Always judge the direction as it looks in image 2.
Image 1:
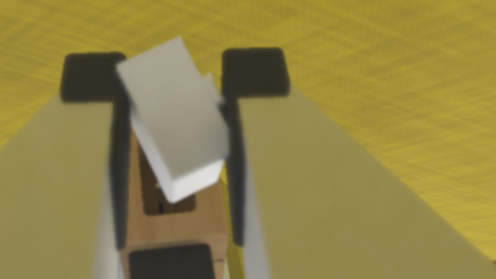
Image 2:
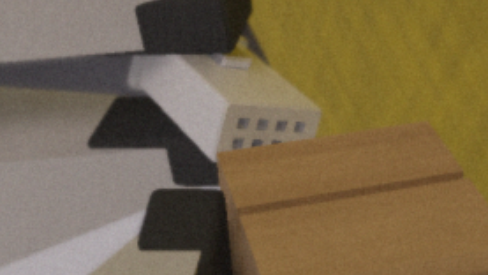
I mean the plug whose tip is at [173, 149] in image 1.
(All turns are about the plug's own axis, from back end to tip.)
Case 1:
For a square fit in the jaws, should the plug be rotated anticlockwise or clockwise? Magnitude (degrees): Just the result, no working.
24° anticlockwise

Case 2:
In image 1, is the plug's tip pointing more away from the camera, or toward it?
Away

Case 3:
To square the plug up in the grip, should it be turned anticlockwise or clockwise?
Anticlockwise
